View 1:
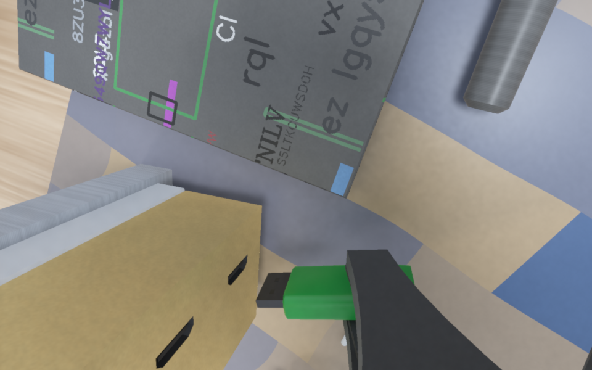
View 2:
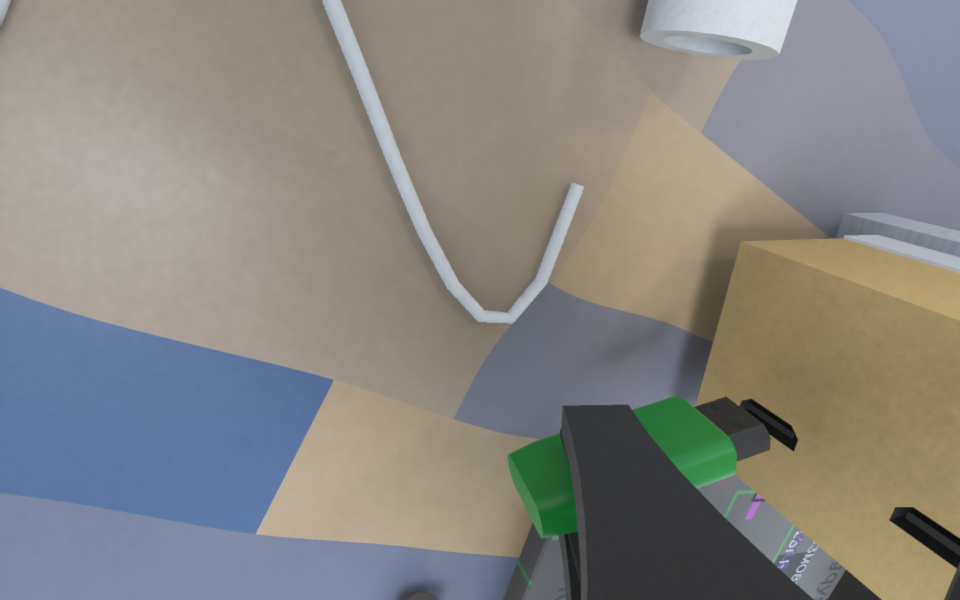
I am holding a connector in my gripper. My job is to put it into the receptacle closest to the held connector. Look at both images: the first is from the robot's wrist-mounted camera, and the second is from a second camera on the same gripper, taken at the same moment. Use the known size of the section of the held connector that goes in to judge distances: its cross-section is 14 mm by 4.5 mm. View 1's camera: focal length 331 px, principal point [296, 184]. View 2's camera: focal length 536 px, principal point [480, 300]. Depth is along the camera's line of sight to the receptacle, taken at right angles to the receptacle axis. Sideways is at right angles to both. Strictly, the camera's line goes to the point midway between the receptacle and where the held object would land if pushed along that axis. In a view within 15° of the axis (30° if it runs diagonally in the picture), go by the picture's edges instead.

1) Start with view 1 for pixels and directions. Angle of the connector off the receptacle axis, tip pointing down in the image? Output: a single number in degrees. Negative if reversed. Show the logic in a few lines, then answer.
Tip at [263, 291]
20 mm back along its center line: [325, 290]
If it were straight, that would be at [324, 308]
The difference has a component of 16.9 px up in the image
At about 3.45 px/mm, that's 16.9 / 3.45 = 4.9 mm
Its back end leans asin(4.9 / 20) = 14° that way, so its tip points down in the image
Answer: +14

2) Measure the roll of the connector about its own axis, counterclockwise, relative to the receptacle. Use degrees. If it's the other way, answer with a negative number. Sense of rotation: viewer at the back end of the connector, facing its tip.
+3

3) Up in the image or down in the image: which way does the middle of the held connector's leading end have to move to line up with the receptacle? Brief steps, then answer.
Tip at [263, 291], receptacle at [238, 270]
Gap along the axis ≈ 10.0 mm
Pushed straight in, it lands at [234, 284]
Its miss has a component of 13.6 px down in the image
Scale that way ≈ 3.21 px/mm
Offset = 13.6 / 3.21 = 4.2 mm
Answer: Up
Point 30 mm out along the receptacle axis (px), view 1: [327, 293]
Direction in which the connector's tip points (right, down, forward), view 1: [-0.97, 0.09, 0.24]
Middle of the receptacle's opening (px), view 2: [767, 421]
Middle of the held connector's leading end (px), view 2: [744, 418]
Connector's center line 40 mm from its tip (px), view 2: [553, 483]
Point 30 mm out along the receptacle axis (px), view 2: [649, 444]
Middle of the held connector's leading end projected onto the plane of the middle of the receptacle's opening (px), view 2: [781, 411]

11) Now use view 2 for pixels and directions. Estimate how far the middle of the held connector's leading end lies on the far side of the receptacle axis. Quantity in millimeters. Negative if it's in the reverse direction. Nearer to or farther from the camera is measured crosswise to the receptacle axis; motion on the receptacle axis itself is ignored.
-4.1

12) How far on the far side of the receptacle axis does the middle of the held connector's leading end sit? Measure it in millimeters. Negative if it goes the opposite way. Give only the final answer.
-4.1
